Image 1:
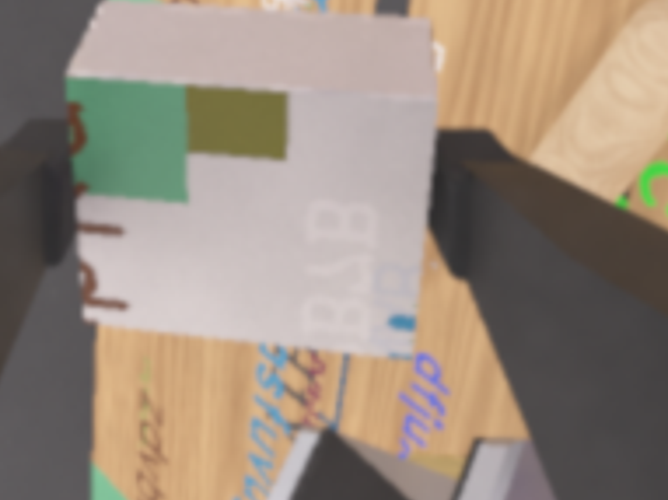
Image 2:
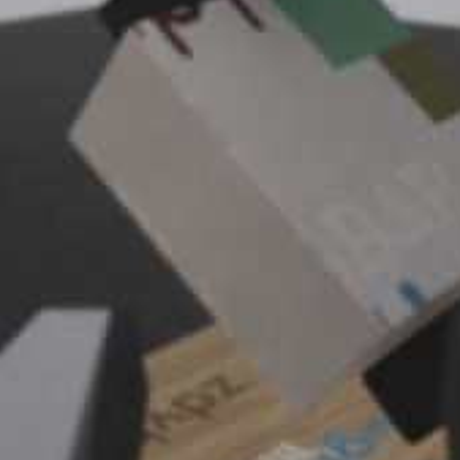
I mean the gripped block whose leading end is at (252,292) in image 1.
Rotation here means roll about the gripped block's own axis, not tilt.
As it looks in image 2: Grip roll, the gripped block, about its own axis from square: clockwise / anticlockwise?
Anticlockwise

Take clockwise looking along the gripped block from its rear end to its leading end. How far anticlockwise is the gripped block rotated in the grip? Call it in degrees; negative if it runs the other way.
-6

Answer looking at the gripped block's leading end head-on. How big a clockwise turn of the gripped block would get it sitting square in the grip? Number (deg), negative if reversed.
6

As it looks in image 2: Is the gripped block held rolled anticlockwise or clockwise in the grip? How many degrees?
6° anticlockwise
